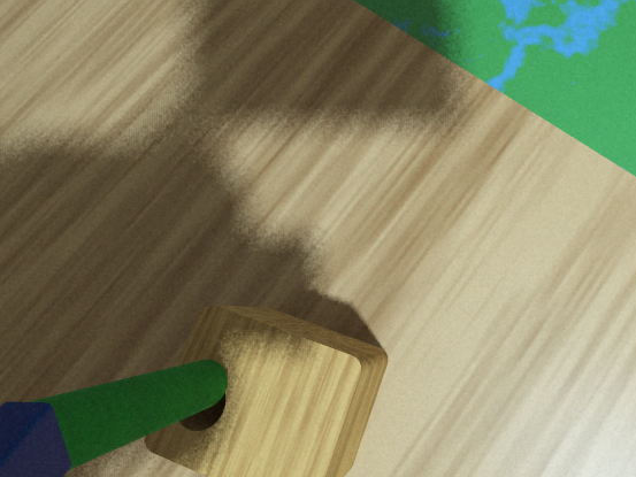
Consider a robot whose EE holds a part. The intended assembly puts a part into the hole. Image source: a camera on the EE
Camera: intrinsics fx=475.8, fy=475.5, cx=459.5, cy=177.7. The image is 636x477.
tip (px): (203, 384)
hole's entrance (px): (200, 402)
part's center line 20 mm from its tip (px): (152, 401)
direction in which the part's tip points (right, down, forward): [-0.02, 0.25, 0.97]
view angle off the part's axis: 26.5°
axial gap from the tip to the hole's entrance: 2 mm
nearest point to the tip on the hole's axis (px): (195, 403)
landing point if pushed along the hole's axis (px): (208, 383)

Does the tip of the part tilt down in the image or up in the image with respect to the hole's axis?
up

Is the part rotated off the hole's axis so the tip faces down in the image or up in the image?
up

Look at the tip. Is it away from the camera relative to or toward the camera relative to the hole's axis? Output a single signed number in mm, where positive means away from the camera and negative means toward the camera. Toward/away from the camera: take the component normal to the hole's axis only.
-2

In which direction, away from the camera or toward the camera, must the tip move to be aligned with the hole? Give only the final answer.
away

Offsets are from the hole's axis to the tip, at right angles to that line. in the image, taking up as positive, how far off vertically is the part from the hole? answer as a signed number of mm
+4 mm

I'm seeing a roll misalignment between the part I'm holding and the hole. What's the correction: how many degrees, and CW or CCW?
16.6° CW

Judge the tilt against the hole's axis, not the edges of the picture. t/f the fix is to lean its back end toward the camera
false
